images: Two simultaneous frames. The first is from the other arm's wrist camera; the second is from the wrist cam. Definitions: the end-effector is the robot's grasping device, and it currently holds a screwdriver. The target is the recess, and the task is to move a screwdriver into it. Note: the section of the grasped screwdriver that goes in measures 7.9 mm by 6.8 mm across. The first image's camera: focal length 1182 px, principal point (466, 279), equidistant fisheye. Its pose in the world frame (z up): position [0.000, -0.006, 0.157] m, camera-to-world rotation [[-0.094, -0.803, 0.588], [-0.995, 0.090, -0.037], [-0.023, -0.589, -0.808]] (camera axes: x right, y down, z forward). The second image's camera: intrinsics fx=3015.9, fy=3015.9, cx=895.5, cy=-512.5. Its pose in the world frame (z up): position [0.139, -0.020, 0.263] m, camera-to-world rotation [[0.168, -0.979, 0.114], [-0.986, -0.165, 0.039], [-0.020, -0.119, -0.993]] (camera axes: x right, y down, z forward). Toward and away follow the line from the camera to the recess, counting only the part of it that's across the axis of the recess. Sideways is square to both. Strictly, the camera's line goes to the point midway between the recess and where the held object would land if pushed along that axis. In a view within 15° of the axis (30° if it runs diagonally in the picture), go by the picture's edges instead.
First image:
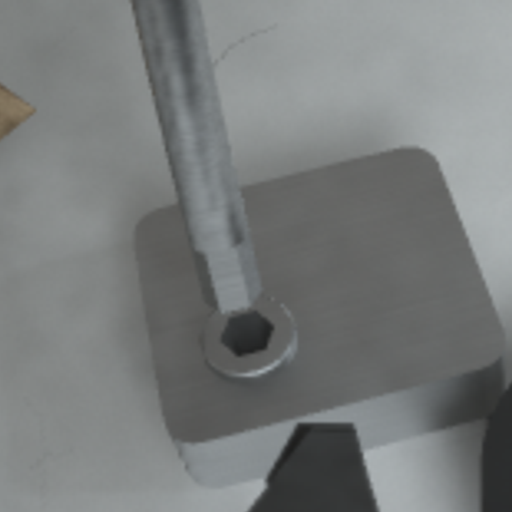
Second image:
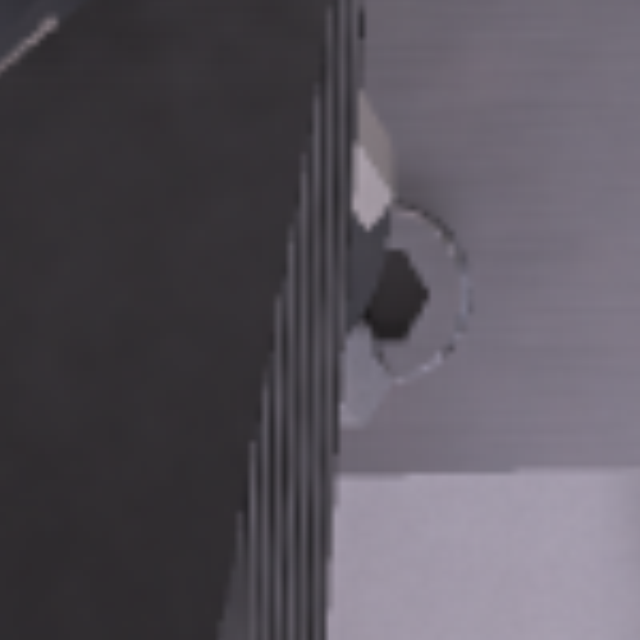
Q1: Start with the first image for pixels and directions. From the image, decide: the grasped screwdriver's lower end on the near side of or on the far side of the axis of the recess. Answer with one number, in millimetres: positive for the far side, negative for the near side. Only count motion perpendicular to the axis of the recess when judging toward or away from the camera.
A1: -4.1

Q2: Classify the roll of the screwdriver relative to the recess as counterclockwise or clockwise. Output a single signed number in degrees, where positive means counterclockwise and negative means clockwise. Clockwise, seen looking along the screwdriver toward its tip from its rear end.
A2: -1.7

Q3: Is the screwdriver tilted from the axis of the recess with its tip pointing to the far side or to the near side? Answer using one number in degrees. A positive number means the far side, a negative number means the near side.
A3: -19.0

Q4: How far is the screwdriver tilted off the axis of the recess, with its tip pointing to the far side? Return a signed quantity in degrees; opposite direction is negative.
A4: -19.0
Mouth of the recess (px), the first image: (247, 333)
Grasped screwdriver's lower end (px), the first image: (234, 298)
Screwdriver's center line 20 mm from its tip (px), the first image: (202, 168)
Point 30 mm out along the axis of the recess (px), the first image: (206, 200)
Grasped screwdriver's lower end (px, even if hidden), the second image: (342, 381)
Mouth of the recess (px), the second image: (378, 296)
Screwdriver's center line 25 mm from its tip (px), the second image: (282, 317)
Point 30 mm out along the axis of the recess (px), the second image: (297, 359)
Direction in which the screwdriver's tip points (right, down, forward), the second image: [0.00, 0.44, 0.90]
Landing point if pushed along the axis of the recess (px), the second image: (379, 349)
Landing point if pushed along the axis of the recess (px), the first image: (252, 356)
